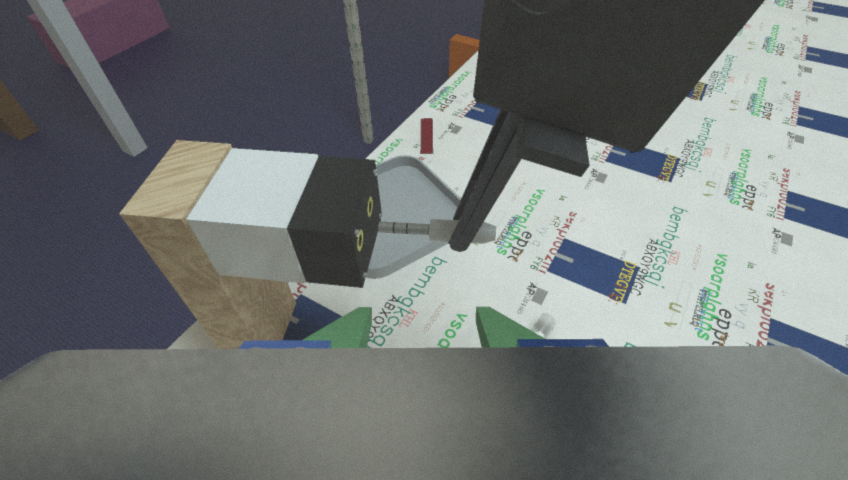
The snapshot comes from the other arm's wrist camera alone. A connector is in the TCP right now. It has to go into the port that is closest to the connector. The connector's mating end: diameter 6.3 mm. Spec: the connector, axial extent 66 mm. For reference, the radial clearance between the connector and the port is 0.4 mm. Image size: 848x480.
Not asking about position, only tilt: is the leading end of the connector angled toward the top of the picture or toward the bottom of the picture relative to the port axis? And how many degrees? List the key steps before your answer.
Leading end at x=378, y=226
50 mm back along its center line: x=466, y=231
If it were straight, that would be at x=466, y=234
The difference has a component of 2.5 px toward the top of the picture
At about 1.8 px/mm, that's 2.5 / 1.8 = 1.4 mm
Its back end leans asin(1.4 / 50) = 2° that way, so its leading end points toward the bottom of the picture
Final answer: Down, 2°
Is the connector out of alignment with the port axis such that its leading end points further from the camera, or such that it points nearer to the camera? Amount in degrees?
Further, 2°
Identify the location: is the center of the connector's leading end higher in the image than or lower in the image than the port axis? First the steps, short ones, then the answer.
Leading end at x=378, y=226, port at x=360, y=240
Gap along the axis ≈ 9.8 mm
Pushed straight in, it lands at x=361, y=225
Its miss has a component of 15.1 px toward the top of the picture
Scale that way ≈ 1.75 px/mm
Offset = 15.1 / 1.75 = 8.6 mm
Final answer: Higher
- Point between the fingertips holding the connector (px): x=457, y=237
